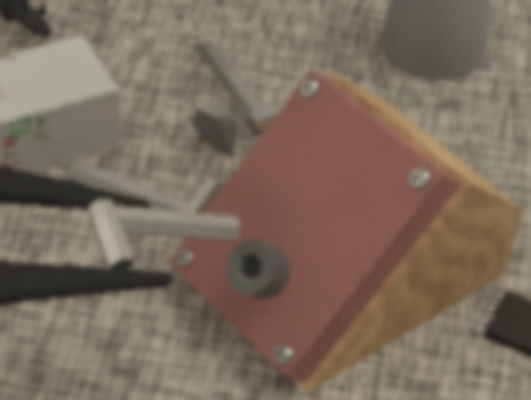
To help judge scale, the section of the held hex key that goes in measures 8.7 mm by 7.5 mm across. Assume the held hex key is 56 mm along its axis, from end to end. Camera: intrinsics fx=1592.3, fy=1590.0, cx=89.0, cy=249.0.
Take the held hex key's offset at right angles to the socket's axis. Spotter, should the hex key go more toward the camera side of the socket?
No
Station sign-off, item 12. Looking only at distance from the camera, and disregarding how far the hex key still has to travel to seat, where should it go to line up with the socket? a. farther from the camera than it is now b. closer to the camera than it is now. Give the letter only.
a
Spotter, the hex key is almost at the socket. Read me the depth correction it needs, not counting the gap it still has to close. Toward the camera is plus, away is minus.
-2.3 mm
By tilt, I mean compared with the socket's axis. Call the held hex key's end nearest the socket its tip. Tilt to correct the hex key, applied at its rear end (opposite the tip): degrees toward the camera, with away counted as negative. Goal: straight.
16.9°
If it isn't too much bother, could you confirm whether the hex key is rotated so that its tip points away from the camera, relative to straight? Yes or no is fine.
No
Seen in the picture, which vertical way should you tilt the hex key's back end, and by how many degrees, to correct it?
Up, 11.3°
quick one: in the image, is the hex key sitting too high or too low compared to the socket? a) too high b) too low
a
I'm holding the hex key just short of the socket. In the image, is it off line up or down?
up
